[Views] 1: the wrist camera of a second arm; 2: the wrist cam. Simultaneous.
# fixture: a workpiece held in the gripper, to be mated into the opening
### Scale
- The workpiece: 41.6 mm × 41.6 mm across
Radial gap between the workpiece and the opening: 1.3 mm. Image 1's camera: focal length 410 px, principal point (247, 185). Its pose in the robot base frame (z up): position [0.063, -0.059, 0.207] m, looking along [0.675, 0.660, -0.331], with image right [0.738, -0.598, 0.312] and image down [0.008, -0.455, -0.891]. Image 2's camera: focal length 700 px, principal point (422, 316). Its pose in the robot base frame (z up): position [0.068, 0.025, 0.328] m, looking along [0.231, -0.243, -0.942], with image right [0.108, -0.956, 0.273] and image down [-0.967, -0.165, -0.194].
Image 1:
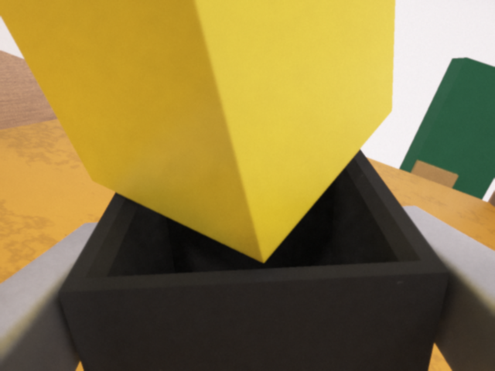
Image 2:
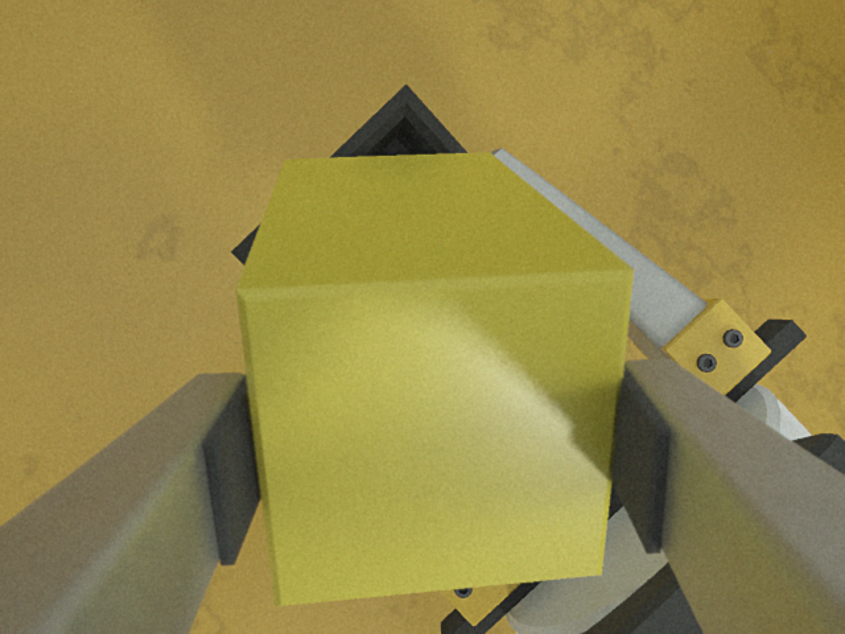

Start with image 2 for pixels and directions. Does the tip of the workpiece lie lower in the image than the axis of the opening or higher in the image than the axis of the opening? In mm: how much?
1.2 mm higher

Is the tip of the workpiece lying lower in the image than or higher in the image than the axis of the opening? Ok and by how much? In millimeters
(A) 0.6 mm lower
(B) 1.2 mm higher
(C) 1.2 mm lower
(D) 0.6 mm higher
B

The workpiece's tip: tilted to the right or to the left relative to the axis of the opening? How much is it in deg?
1.9° left

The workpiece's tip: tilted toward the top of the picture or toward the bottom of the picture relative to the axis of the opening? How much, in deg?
14.9° up

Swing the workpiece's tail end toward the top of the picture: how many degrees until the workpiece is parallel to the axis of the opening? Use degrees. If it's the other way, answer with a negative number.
14.9

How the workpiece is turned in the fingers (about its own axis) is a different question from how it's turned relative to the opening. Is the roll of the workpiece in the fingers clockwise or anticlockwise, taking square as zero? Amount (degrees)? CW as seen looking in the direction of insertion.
1.2° clockwise
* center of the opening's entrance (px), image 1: (248, 191)
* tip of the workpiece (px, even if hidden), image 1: (241, 150)
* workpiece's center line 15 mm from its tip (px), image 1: (223, 78)
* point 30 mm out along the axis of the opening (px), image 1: (240, 28)
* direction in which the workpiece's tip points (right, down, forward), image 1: [0.19, 0.76, 0.62]
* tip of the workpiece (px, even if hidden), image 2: (392, 252)
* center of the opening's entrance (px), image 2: (401, 256)
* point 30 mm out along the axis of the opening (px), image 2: (410, 264)
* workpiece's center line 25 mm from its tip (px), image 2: (402, 293)
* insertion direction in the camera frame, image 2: [-0.08, -0.13, 0.99]
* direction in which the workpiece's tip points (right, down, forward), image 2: [-0.11, -0.38, 0.92]
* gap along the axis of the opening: 7.7 mm
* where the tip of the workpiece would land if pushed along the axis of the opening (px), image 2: (390, 251)
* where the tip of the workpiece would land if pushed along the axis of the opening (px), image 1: (243, 186)

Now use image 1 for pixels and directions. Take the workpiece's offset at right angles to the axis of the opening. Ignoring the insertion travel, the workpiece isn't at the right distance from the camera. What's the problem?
It's too far from the camera.

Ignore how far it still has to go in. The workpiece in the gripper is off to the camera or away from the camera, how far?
Away from the camera, 2.6 mm.
